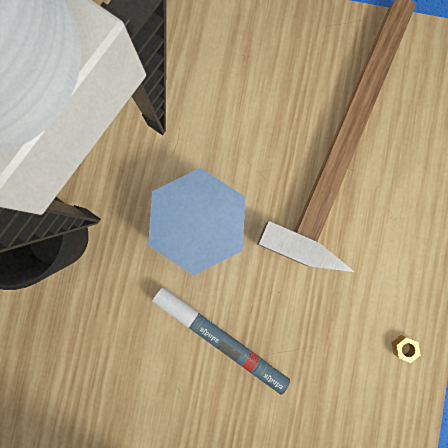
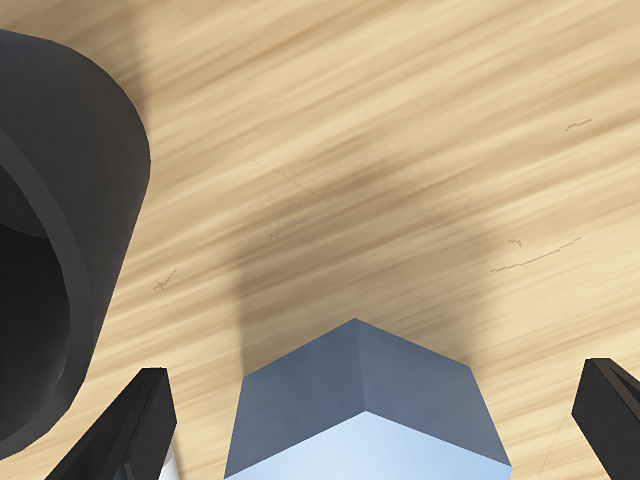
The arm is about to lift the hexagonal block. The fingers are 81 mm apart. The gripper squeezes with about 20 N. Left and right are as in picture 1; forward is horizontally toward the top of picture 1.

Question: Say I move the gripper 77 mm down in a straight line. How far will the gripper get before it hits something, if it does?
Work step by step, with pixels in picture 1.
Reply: Path of the gripper's tip: [124, 171] to [146, 189]
Height above the table: 57 mm to -20 mm
After 25 mm, a finger hits the cup at [66, 222].
Answer: About 25 mm
